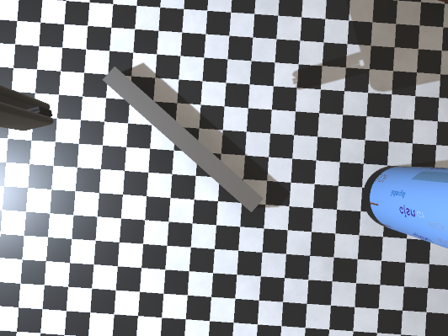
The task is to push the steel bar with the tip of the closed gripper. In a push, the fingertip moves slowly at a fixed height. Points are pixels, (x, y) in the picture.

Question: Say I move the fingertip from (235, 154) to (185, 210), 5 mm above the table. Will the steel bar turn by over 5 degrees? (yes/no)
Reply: yes
